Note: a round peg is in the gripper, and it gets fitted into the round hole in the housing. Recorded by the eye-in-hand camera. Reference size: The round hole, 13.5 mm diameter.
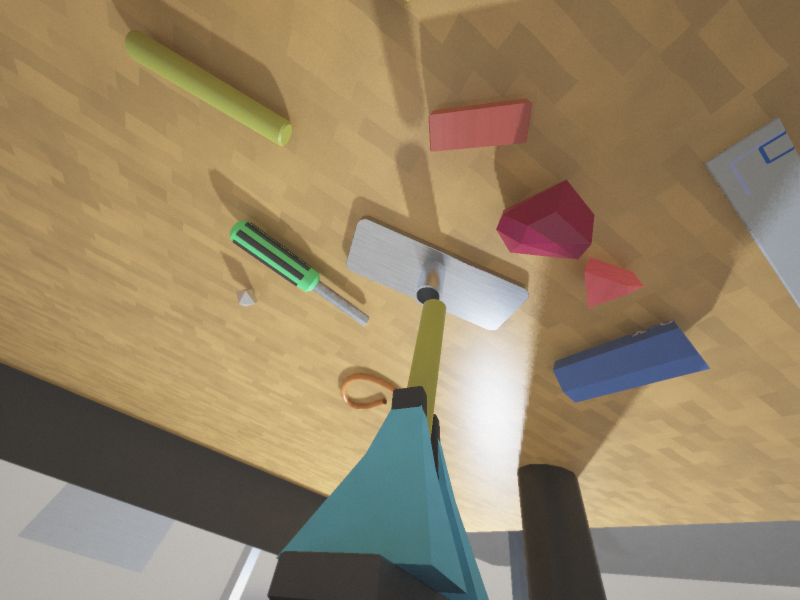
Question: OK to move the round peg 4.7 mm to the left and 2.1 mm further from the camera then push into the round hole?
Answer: No. Tilt the round peg's back end 6 degrees nearer to the camera, pivoting on its leading end. Then make that move, and push it straight in.
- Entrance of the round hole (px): [427, 296]
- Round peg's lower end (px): [434, 305]
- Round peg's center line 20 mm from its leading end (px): [430, 335]
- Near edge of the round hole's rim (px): [429, 287]
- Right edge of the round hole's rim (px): [439, 298]
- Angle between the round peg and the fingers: 12 degrees
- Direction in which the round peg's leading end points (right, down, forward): [0.21, -0.72, 0.66]
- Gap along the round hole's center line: 9.0 mm
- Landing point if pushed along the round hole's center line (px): [436, 295]
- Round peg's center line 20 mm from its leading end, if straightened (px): [430, 332]
